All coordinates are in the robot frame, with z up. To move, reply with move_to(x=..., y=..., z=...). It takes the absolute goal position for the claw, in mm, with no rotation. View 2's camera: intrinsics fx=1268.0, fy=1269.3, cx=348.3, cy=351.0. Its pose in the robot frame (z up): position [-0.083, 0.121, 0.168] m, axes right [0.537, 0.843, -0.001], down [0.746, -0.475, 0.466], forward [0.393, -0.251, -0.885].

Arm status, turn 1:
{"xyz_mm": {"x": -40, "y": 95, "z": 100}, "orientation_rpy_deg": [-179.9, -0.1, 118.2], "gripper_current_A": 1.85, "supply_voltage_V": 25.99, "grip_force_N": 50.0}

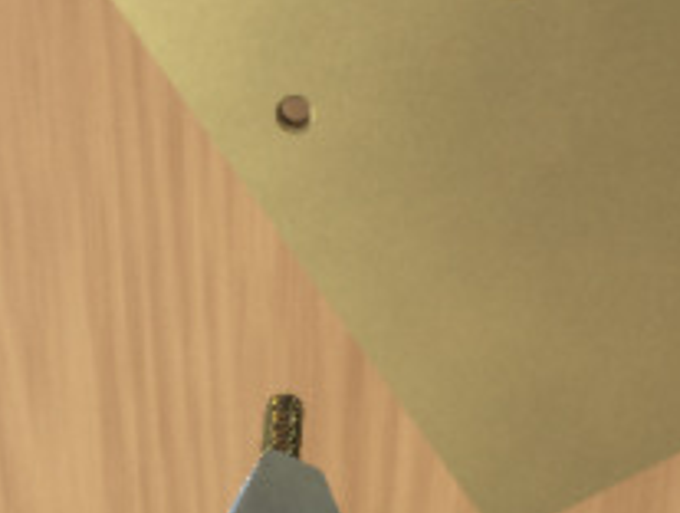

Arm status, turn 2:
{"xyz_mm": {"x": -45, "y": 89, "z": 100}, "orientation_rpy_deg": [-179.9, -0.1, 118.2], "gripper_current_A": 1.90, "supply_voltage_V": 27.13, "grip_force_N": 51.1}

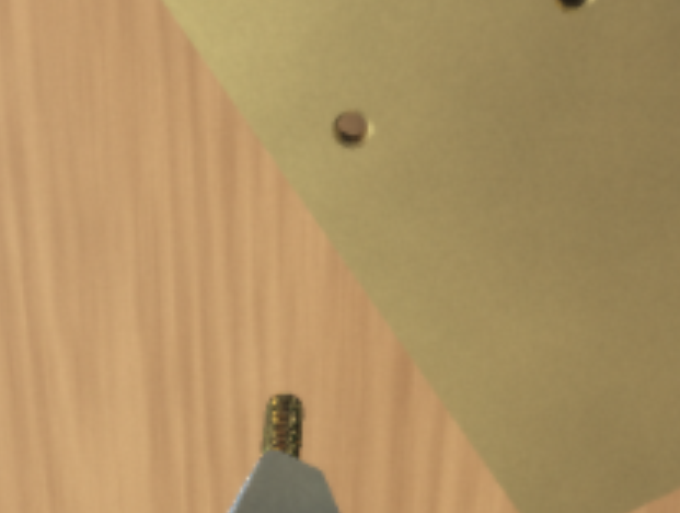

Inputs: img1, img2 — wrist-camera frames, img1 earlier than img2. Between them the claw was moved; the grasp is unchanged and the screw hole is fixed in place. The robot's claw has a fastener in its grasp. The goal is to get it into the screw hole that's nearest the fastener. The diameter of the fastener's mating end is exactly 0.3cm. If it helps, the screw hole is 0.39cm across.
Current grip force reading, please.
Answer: 51.1 N
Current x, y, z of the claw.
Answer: {"x": -45, "y": 89, "z": 100}
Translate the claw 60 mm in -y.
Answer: move_to(x=-45, y=29, z=100)
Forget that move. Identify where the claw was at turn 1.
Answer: {"x": -40, "y": 95, "z": 100}
